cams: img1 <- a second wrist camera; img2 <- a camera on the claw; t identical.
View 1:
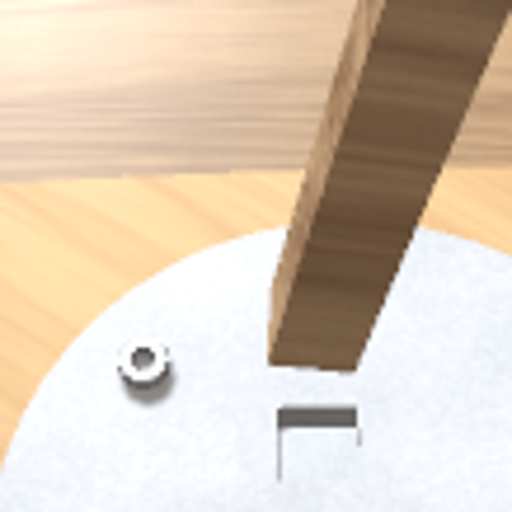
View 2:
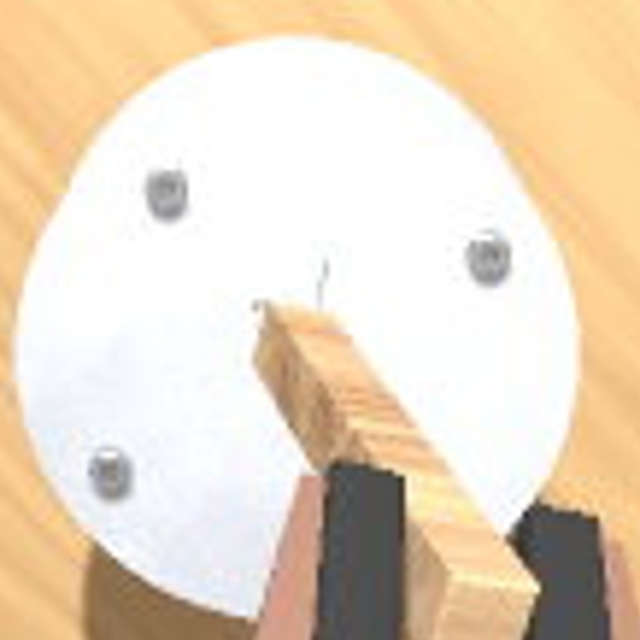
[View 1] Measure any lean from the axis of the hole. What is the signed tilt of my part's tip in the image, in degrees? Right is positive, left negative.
-11°
